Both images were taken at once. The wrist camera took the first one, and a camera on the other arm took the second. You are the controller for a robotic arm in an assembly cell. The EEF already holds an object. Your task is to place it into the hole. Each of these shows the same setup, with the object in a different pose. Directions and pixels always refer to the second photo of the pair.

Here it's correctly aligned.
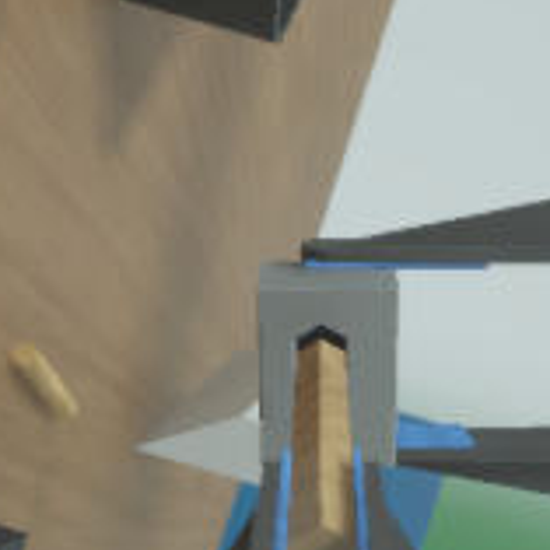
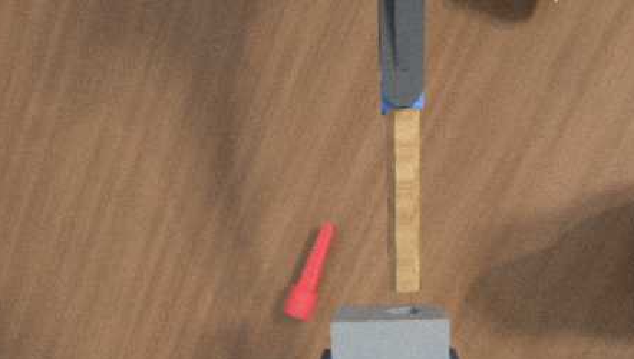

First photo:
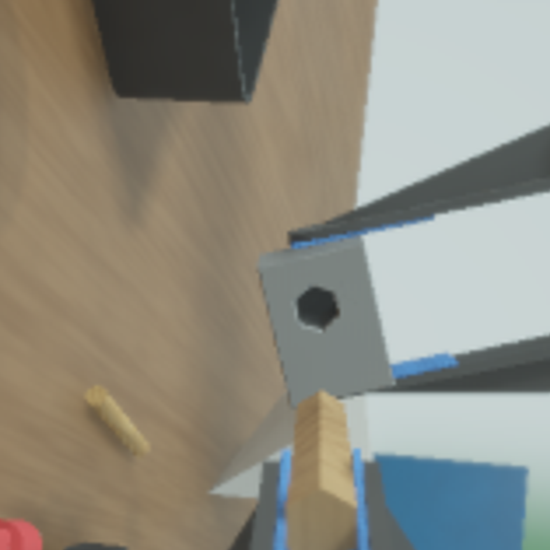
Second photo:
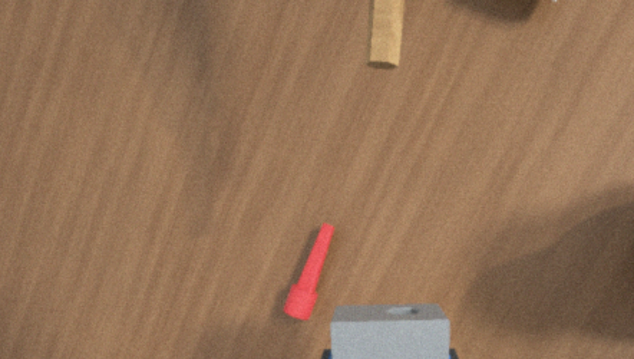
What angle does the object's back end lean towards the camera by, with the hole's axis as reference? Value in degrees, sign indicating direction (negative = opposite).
0
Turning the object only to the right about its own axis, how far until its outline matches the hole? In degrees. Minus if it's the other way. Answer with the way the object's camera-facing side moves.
+12
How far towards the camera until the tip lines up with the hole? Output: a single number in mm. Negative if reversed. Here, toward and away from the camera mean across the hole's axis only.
+0.6
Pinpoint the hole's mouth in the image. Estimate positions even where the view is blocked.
[403, 310]
